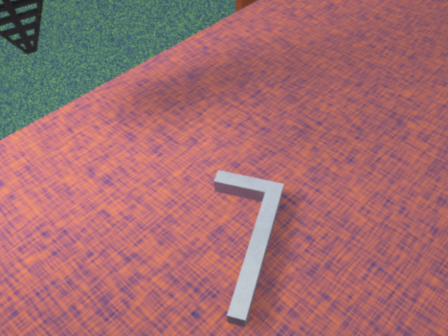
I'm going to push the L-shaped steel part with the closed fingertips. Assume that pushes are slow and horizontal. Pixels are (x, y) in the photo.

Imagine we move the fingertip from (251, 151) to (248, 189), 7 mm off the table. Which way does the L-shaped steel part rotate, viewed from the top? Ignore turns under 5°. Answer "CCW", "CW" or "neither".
neither
